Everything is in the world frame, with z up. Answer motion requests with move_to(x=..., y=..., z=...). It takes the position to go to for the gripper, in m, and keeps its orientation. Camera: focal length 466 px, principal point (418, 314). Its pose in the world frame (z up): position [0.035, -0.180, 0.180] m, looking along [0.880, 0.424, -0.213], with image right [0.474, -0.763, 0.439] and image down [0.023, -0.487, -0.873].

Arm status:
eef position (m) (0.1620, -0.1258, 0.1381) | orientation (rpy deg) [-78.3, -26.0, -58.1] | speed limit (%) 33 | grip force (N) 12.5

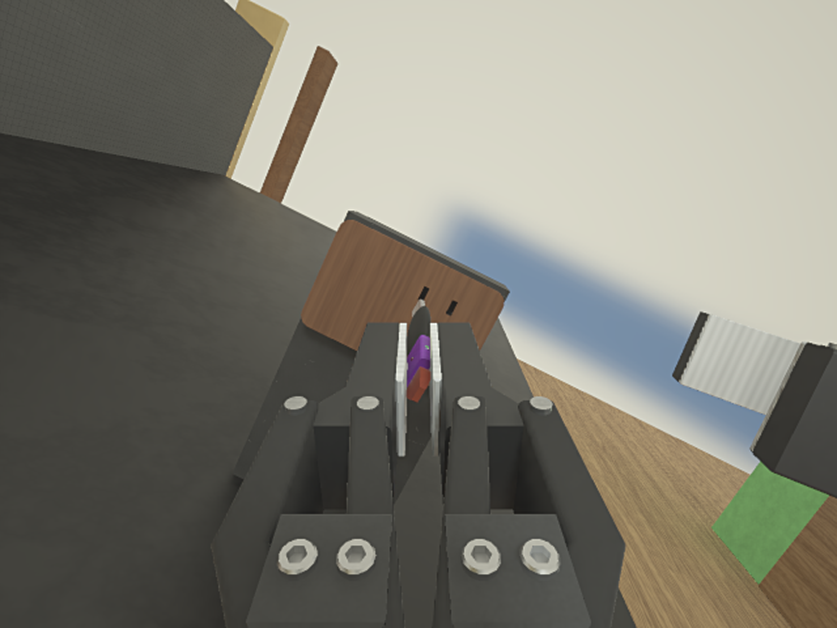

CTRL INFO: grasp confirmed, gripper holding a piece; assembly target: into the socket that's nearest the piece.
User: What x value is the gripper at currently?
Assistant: 0.1620
